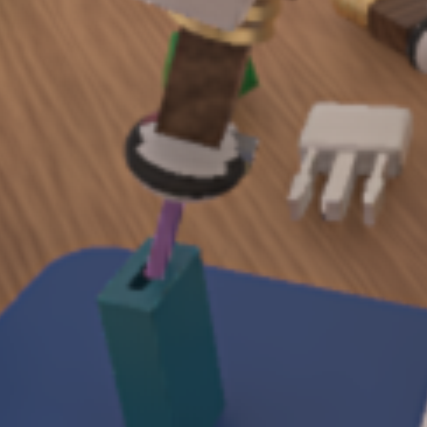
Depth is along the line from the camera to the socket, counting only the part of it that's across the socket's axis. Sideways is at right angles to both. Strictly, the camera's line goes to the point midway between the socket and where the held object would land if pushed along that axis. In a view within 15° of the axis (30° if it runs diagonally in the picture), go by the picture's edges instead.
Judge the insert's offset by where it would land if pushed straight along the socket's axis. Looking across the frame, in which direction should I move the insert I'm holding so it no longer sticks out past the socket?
To the left.
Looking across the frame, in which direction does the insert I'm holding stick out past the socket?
To the right.
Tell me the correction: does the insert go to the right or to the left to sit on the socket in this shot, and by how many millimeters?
To the left, 1.5 millimeters
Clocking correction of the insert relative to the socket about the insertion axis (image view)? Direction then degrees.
CW 17.8 deg
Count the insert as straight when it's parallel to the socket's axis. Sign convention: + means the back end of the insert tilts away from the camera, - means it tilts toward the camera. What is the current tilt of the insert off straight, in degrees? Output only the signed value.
+6.5
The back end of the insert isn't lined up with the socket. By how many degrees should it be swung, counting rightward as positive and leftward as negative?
-21.1°
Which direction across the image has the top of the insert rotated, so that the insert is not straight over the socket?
Right
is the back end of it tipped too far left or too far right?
right
